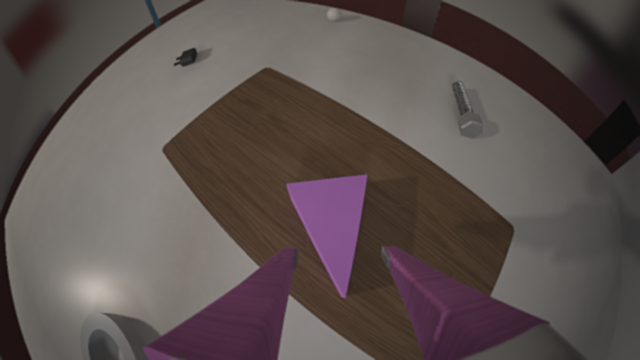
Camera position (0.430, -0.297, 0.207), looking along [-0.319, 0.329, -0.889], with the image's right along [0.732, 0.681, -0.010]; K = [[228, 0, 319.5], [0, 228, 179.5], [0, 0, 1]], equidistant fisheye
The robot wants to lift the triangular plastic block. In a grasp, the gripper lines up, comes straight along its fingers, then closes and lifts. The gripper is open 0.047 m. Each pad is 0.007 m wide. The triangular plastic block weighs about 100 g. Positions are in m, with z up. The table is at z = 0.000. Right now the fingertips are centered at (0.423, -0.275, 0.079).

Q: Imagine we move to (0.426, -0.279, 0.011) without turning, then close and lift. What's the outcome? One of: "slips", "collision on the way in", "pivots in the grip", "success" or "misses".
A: success

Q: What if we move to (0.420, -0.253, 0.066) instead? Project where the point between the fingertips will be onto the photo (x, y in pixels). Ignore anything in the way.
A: (358, 226)

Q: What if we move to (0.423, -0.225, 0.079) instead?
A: (392, 191)

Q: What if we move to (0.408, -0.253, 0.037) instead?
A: (341, 226)

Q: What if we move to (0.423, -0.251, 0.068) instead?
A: (364, 226)

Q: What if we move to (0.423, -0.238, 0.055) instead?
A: (373, 218)

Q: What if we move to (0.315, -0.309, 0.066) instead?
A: (201, 184)

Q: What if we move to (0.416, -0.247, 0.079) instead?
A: (362, 209)
